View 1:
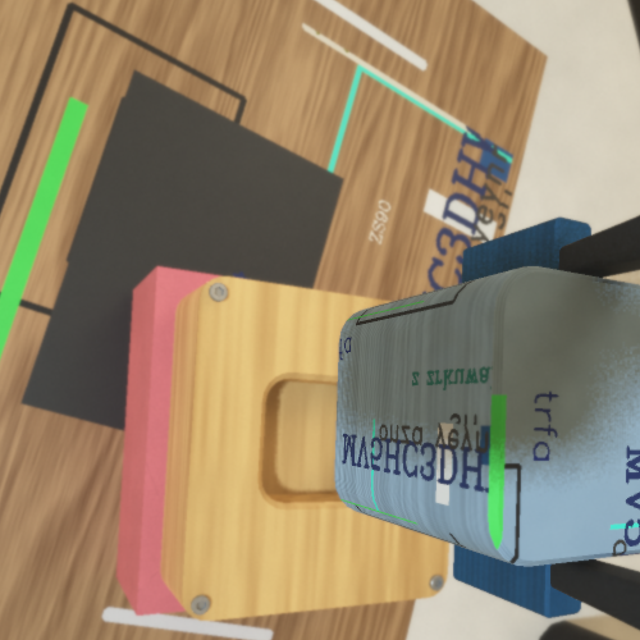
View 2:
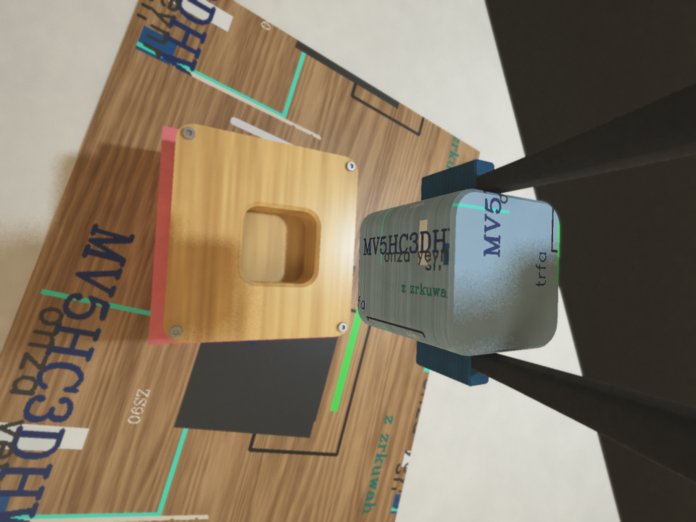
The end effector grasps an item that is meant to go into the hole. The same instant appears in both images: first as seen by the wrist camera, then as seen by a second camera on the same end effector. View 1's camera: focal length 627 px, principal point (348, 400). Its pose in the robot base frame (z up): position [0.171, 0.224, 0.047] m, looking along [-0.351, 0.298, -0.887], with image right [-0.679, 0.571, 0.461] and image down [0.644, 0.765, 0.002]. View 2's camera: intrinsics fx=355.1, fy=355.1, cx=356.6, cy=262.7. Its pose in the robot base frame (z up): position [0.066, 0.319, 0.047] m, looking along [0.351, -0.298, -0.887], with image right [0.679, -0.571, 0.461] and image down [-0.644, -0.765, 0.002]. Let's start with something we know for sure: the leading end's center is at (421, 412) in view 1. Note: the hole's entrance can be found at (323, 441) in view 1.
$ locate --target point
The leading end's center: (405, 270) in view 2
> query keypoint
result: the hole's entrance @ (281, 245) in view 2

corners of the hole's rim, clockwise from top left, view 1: (269, 376), (379, 385), (373, 502), (262, 504)
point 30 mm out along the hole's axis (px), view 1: (367, 448)
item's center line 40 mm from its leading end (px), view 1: (582, 417)
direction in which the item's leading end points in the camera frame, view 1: [-0.46, 0.00, 0.89]
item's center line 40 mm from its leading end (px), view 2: (498, 273)
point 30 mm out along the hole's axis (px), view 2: (298, 243)
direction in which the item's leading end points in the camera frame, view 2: [-0.46, 0.00, 0.89]
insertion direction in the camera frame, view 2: [-0.46, 0.00, 0.89]
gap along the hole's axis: 87.6 mm
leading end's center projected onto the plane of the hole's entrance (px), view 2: (316, 267)
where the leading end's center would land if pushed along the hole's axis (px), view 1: (267, 407)

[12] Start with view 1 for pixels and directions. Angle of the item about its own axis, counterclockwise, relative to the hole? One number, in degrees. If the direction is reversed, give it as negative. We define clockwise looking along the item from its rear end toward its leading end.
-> 1

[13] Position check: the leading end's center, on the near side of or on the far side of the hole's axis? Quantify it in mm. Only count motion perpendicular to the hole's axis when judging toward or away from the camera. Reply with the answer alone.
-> near side, 21.1 mm
